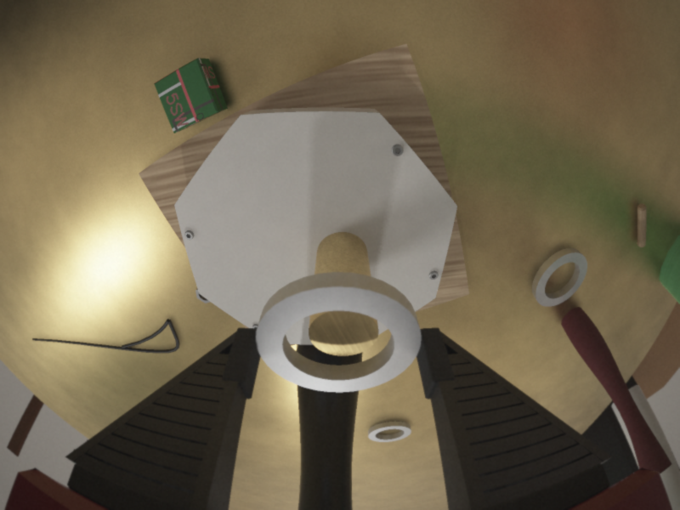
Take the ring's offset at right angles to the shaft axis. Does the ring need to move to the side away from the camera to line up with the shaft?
Yes
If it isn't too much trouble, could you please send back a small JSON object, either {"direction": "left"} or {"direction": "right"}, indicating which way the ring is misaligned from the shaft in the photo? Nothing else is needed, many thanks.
{"direction": "left"}
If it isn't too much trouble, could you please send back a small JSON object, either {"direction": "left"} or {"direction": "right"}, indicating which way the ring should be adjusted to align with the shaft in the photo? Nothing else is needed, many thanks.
{"direction": "right"}
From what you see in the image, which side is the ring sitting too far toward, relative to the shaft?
The left
